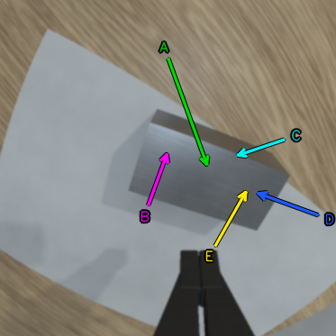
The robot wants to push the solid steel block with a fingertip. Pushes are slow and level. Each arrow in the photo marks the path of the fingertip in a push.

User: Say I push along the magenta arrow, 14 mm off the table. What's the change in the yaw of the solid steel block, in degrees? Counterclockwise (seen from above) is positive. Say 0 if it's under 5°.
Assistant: -29
